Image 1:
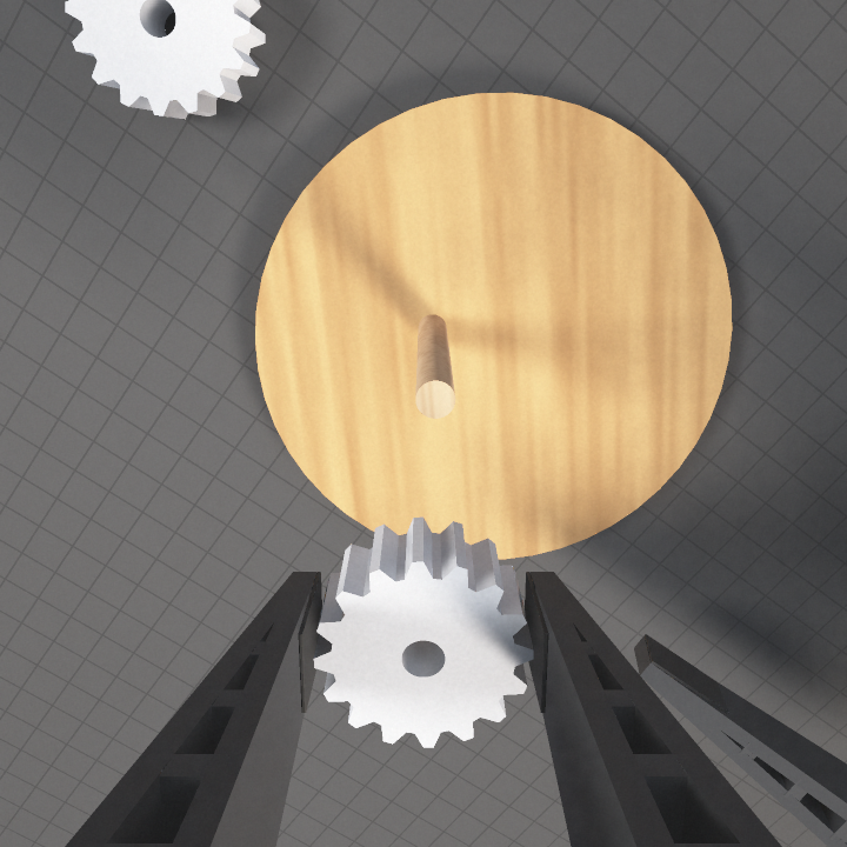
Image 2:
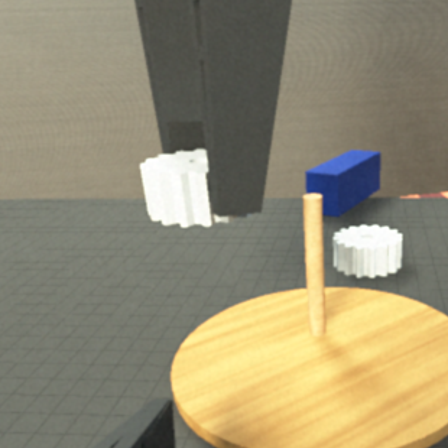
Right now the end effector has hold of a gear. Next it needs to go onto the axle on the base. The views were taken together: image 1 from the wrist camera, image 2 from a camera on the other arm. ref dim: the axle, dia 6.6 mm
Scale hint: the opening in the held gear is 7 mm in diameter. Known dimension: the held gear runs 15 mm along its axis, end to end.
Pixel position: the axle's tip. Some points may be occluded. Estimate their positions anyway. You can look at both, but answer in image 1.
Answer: (435, 399)
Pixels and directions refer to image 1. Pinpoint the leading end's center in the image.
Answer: (423, 606)
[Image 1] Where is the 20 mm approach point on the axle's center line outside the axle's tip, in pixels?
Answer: (437, 442)
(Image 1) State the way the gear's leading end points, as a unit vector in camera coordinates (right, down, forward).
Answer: [0.00, -0.33, 0.94]
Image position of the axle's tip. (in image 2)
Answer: (312, 196)
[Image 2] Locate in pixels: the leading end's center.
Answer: (206, 208)
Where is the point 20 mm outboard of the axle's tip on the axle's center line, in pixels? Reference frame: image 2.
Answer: (310, 138)
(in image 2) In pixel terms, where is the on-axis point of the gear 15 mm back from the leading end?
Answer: (200, 161)
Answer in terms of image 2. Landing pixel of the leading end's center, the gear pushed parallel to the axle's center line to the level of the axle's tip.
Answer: (207, 215)
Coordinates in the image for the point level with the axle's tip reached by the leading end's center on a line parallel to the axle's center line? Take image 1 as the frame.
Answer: (423, 599)
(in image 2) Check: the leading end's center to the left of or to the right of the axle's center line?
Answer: Left
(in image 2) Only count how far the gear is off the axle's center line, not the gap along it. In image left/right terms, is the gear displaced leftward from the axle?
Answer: Yes
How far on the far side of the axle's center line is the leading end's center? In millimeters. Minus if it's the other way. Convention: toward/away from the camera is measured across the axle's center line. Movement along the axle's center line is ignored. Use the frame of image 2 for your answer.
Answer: -14.3
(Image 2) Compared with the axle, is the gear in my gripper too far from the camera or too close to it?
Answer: It's too close to the camera.
